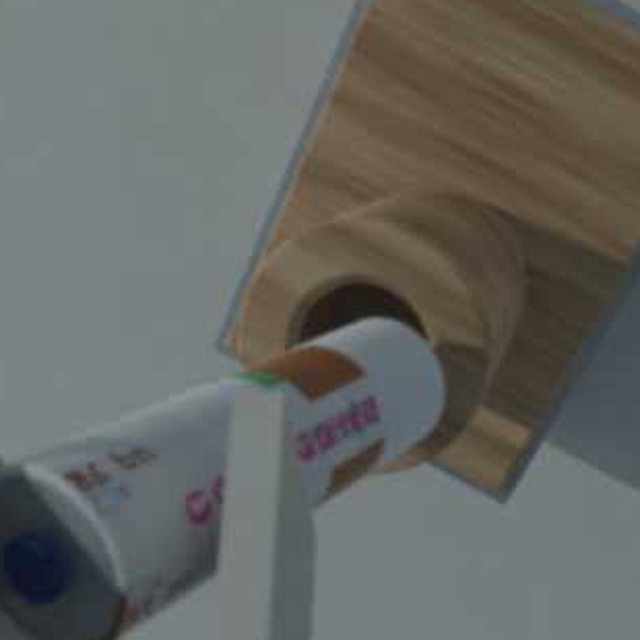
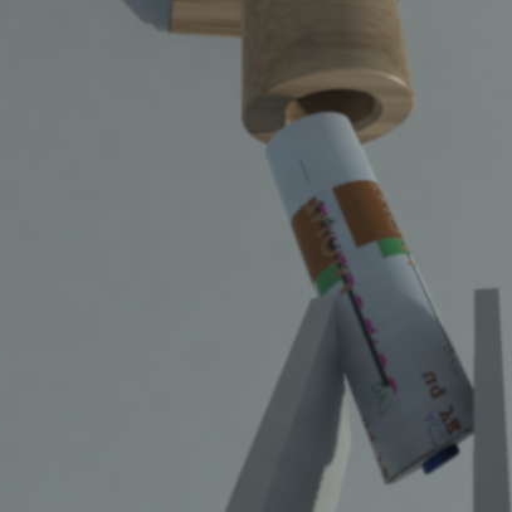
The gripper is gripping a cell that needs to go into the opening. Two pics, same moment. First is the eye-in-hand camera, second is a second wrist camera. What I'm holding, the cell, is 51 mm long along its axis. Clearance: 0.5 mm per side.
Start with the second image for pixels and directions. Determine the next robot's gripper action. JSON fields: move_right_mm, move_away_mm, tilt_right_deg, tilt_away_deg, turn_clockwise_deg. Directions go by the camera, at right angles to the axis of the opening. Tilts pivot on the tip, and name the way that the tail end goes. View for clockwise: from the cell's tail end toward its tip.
{"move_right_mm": 4.2, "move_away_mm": 1.3, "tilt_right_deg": -15, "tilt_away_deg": 4, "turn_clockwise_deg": 0}

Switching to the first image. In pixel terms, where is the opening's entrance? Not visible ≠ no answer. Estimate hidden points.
x=360, y=353

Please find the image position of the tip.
x=386, y=383

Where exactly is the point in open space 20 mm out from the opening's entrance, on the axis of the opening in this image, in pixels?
x=311, y=401

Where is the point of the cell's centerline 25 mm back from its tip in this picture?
x=253, y=453

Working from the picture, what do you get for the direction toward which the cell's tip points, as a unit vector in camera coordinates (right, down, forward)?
[0.44, -0.35, 0.83]

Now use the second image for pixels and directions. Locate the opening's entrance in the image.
x=332, y=115

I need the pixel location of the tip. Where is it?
x=308, y=137

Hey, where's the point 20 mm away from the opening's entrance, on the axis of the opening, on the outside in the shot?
x=342, y=227

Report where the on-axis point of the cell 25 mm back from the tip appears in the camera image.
x=364, y=274

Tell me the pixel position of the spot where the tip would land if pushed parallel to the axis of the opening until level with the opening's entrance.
x=306, y=114

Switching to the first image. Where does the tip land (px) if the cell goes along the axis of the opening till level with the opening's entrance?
x=394, y=373
